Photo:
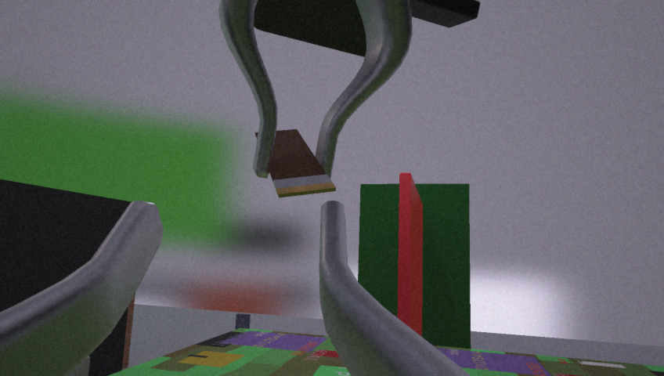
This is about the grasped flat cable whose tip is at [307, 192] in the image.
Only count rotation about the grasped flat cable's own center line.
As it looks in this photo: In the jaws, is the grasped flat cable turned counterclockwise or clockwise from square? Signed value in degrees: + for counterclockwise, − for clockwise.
15
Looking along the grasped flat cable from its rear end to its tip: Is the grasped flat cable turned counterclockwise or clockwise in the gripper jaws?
Clockwise
